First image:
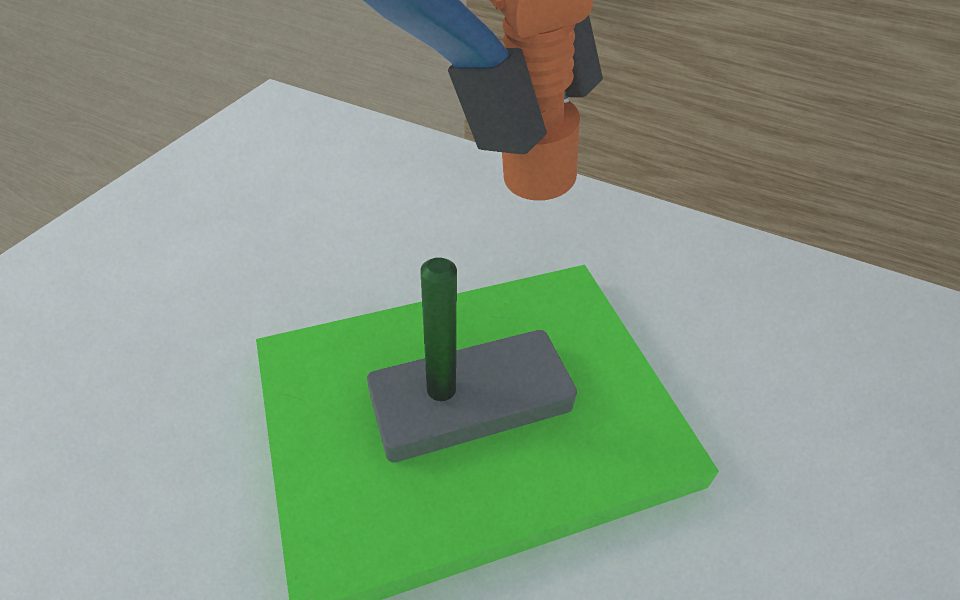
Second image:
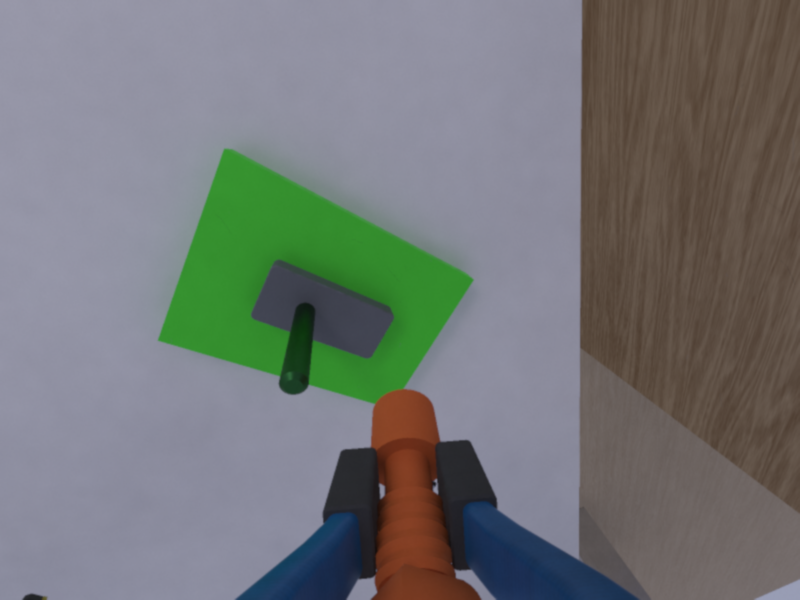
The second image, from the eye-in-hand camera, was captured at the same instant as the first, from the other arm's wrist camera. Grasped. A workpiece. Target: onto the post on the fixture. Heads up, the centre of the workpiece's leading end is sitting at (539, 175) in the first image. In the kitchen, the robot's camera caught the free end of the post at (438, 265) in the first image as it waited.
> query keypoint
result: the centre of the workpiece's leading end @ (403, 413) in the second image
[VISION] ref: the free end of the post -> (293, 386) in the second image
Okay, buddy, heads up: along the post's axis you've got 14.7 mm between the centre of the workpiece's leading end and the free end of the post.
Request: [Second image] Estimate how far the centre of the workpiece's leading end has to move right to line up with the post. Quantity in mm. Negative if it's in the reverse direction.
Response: -37.9
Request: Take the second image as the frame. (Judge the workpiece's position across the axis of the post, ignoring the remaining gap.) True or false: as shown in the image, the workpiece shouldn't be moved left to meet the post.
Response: False
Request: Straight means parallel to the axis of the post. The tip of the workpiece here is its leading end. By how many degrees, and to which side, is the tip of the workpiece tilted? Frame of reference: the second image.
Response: 9° to the right
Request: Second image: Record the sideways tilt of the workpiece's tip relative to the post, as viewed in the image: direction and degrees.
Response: Right, 9°
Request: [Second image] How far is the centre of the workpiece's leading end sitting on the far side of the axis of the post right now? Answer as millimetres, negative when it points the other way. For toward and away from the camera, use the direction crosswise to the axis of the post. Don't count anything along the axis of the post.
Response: 5.5
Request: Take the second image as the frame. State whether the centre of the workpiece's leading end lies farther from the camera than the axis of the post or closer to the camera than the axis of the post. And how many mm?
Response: Farther, 5.5 mm
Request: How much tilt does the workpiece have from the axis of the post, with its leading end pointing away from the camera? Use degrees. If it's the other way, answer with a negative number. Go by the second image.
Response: 1
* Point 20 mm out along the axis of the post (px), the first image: (437, 211)
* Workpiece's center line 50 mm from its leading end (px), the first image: (538, 14)
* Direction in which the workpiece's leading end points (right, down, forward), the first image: [0.08, 0.59, 0.80]
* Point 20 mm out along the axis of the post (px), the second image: (286, 429)
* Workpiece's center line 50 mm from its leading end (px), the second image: (416, 590)
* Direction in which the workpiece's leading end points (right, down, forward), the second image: [-0.04, -0.40, 0.92]
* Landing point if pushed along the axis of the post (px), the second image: (395, 386)
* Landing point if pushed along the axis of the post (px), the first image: (535, 213)
